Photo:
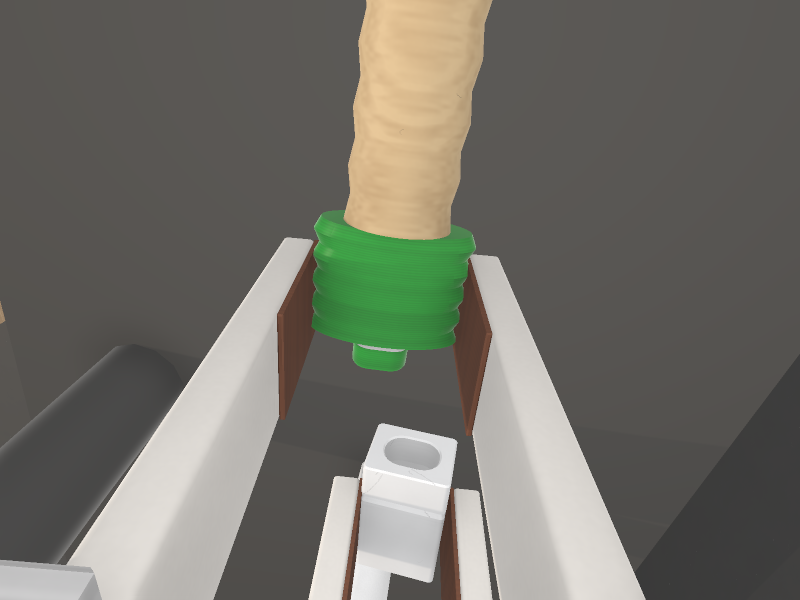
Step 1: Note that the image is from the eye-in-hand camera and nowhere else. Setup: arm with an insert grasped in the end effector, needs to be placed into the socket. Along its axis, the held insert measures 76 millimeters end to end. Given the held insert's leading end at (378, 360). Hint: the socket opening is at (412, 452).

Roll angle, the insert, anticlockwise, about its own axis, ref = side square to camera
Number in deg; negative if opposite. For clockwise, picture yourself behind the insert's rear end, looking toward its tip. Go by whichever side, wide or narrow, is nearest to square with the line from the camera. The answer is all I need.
1
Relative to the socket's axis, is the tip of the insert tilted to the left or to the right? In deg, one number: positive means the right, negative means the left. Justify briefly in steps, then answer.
Tip at (378, 360)
50 mm back along its center line: (411, 120)
If it were straight, that would be at (399, 118)
The difference has a component of 11.7 px to the right
At about 5.8 px/mm, that's 11.7 / 5.8 = 2.0 mm
Its rear end leans asin(2.0 / 50) = 2° that way, so its tip points to the left
Answer: -2
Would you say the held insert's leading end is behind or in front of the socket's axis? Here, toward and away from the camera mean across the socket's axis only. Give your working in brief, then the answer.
Tip at (378, 360), socket at (412, 452)
Gap along the axis ≈ 24.0 mm
Pushed straight in, it lands at (371, 443)
Its miss has a component of 3.3 px away from the viewer
Scale that way ≈ 3.02 px/mm
Offset = 3.3 / 3.02 = 1.1 mm
Answer: Behind
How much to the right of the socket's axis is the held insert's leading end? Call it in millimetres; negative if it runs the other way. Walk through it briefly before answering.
Tip at (378, 360), socket at (412, 452)
Gap along the axis ≈ 24.0 mm
Pushed straight in, it lands at (371, 443)
Its miss has a component of 41.7 px to the left
Scale that way ≈ 4.19 px/mm
Offset = 41.7 / 4.19 = 10.0 mm
Answer: -10.0
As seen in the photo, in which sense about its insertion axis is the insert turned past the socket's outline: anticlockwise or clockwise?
anticlockwise
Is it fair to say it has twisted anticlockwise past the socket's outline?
Yes
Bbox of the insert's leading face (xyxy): [353, 350, 403, 371]
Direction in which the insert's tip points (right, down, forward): [-0.13, 0.88, 0.45]
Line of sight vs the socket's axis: 46°
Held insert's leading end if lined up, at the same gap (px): (424, 368)
